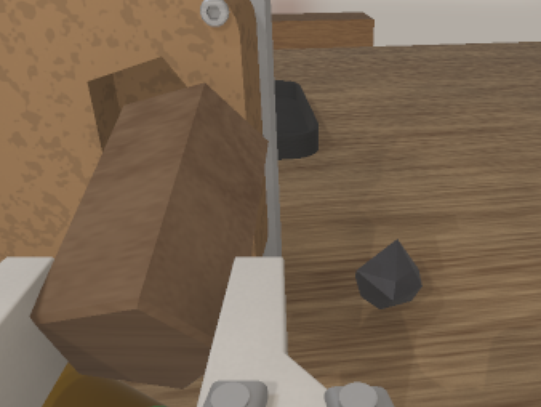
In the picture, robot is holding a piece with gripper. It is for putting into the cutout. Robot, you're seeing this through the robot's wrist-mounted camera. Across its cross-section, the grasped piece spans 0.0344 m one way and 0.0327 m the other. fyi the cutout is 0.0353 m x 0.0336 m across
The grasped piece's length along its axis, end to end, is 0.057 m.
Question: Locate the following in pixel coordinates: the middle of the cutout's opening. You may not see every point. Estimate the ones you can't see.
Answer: x=150, y=123
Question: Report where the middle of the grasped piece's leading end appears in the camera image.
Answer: x=196, y=137
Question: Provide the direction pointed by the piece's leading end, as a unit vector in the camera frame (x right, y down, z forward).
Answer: [0.04, -0.76, 0.65]
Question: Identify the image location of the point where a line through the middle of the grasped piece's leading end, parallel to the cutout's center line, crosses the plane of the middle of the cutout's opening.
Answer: x=207, y=122
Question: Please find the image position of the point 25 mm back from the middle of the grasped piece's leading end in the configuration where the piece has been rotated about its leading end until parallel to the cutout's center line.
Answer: x=163, y=180
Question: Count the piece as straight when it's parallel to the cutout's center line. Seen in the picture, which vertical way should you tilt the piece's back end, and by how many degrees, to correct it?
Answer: Up, 21°
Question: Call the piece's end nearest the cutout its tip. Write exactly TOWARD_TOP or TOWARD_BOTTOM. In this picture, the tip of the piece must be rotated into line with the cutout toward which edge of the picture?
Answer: TOWARD_BOTTOM
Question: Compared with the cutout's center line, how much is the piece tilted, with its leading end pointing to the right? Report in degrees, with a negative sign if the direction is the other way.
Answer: -1
